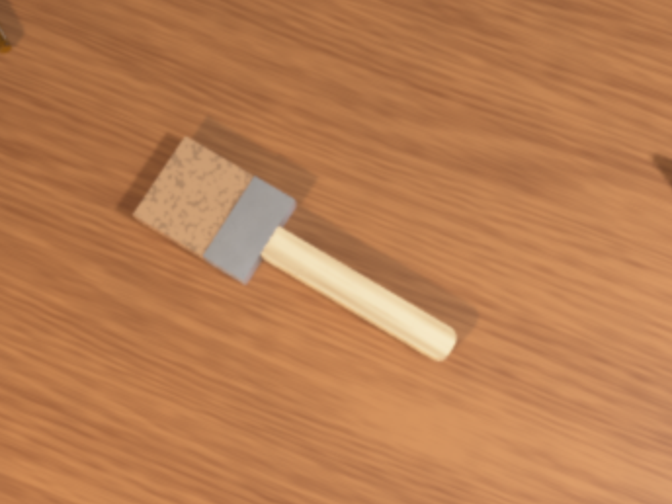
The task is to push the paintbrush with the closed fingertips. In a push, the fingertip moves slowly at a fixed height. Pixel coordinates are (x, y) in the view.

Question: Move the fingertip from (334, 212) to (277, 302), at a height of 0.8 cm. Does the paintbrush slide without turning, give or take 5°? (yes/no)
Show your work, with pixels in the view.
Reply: In the view, it goes mostly down.
The center of mass is at (270, 242).
The push's line passes right of the center of mass.
Pushing down, right of the center of mass, turns it clockwise.
Answer: no
